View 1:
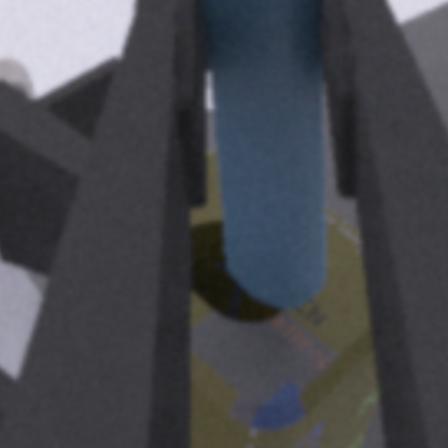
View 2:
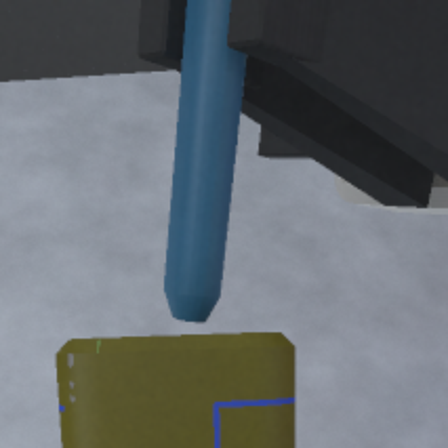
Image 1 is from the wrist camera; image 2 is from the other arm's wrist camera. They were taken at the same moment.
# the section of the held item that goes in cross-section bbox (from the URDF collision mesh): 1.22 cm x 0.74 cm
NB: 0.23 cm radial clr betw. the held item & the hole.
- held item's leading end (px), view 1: (278, 289)
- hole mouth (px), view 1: (232, 270)
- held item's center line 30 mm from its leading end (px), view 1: (267, 109)
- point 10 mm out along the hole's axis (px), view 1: (243, 217)
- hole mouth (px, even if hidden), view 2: (191, 337)
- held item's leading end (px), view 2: (188, 319)
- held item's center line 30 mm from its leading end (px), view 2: (209, 103)
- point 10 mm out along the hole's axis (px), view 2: (189, 266)
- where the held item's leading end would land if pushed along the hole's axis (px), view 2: (189, 338)
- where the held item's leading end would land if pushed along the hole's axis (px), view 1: (274, 304)
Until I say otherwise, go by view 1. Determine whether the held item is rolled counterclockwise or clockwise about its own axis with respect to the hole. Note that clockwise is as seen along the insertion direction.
counterclockwise
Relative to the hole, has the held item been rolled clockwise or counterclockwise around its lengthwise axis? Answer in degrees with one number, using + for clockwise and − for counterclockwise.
-16
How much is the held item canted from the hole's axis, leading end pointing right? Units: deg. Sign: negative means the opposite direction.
+11
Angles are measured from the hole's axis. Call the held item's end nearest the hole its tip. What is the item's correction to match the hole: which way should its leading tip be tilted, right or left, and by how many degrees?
Left, 11 degrees
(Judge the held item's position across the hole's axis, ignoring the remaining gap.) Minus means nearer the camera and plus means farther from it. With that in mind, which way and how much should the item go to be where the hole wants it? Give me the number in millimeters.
+3 mm
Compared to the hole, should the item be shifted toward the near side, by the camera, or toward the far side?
Toward the far side, 3 mm.
